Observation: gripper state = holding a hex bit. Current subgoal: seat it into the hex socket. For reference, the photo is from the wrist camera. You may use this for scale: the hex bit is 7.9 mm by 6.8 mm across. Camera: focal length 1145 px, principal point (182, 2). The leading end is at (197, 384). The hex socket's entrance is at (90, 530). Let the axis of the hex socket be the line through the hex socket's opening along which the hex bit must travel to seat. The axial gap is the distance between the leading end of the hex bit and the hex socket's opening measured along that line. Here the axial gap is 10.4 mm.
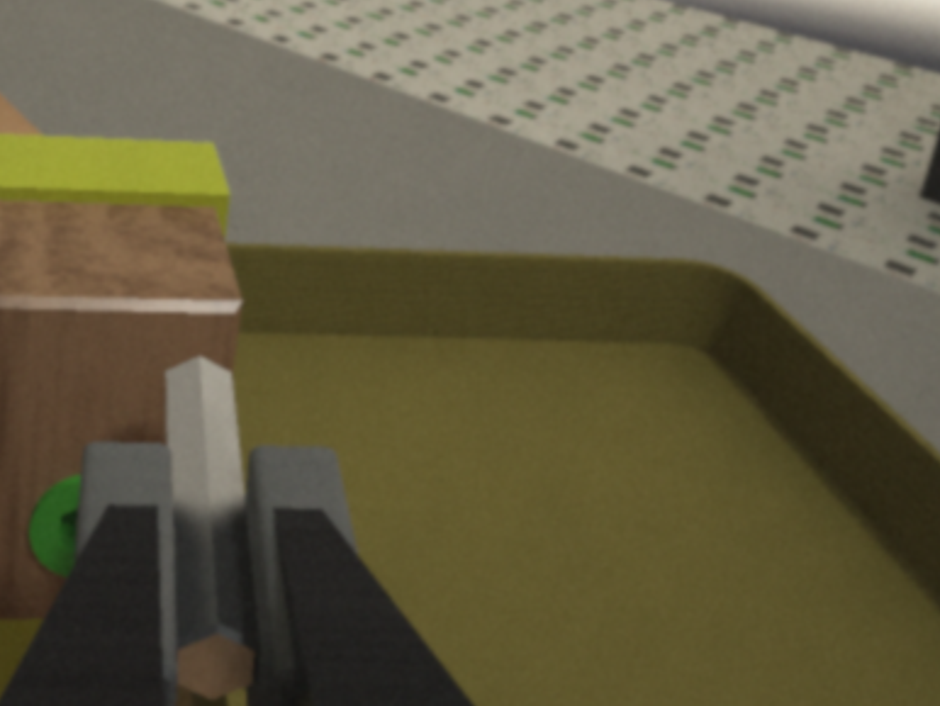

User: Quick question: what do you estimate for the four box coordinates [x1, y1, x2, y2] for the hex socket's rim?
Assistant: [58, 503, 122, 558]
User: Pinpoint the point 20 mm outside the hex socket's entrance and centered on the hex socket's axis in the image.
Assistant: (97, 672)
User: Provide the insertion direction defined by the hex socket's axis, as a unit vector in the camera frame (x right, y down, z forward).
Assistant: [-0.11, -0.29, 0.95]
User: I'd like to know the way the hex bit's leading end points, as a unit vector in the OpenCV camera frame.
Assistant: [-0.03, -0.33, 0.94]
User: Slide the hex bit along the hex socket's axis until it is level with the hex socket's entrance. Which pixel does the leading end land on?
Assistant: (186, 328)
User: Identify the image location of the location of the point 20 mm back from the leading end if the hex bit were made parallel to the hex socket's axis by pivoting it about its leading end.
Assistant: (224, 522)
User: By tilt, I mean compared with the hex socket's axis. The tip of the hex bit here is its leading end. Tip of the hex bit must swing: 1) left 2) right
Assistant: 1
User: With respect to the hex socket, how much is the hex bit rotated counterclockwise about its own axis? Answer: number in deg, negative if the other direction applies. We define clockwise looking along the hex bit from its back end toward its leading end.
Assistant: 2
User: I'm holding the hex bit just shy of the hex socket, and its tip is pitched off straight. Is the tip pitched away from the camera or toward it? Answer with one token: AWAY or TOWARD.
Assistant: TOWARD
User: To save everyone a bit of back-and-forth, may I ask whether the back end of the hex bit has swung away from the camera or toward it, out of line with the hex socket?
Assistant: Away
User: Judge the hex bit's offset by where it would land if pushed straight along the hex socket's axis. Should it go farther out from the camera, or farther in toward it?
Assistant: Farther out from the camera, 26.1 mm.
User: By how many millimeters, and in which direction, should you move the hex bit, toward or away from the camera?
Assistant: 26.1 mm away from the camera
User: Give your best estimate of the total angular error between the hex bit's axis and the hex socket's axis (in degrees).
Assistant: 5
